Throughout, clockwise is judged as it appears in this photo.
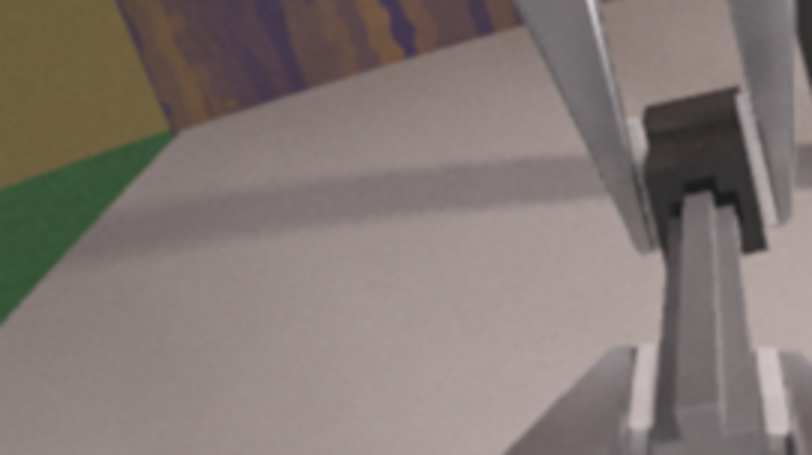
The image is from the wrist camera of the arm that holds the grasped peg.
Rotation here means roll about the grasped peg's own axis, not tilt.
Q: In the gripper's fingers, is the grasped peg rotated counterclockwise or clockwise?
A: Counterclockwise
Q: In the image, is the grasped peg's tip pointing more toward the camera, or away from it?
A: Away
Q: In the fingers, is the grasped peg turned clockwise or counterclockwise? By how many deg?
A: Counterclockwise, 14°
